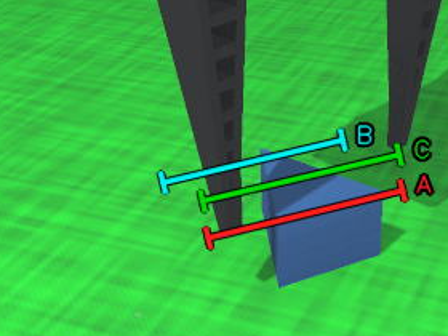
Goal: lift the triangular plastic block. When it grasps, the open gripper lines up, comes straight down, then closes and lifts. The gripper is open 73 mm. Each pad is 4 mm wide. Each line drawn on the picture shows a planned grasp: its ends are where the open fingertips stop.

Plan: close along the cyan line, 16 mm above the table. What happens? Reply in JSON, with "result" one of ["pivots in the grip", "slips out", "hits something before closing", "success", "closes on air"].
{"result": "closes on air"}
